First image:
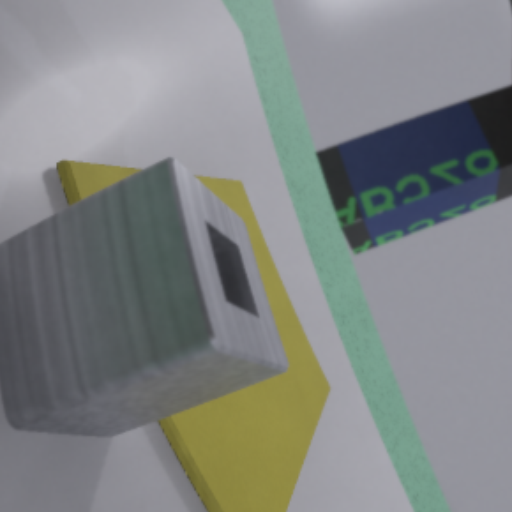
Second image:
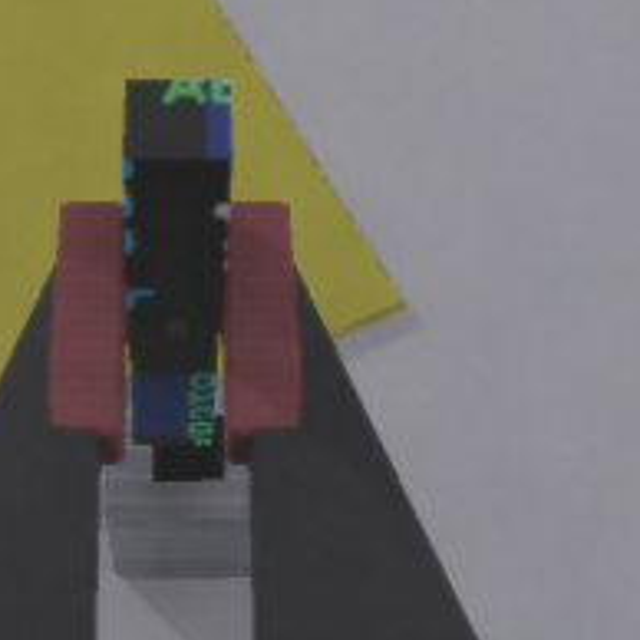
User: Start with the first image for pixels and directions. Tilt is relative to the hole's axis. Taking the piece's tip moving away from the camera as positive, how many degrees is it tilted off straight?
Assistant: -4°
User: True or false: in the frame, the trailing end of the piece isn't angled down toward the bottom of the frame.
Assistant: False
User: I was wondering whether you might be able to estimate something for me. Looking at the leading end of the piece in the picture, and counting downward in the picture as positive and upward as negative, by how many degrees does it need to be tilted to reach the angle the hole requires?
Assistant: +2°
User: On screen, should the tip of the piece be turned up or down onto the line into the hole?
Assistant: down
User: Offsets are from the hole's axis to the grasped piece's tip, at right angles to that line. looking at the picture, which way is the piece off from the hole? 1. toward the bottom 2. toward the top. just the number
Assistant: 2
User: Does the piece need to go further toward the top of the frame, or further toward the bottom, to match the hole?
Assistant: Further toward the bottom
